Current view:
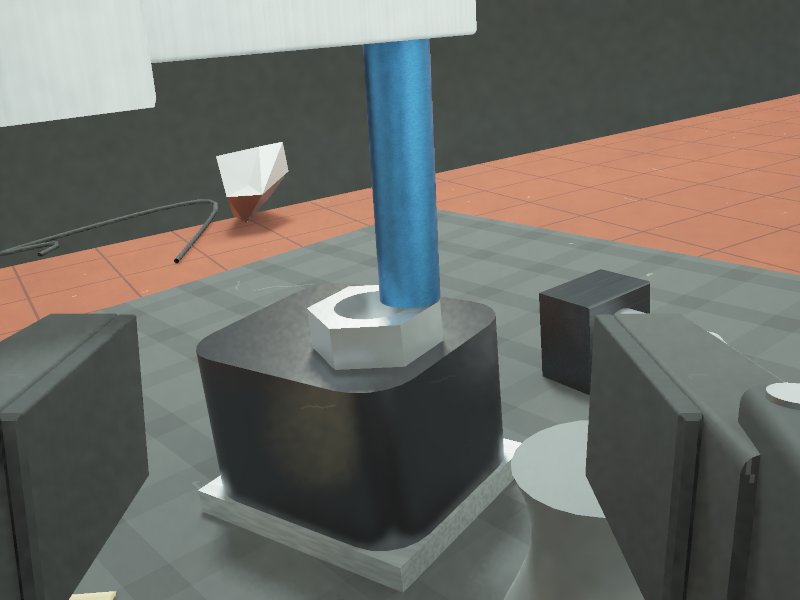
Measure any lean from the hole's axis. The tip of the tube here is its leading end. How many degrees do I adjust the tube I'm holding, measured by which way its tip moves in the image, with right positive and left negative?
2°
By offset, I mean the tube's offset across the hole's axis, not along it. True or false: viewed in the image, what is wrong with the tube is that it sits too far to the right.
True
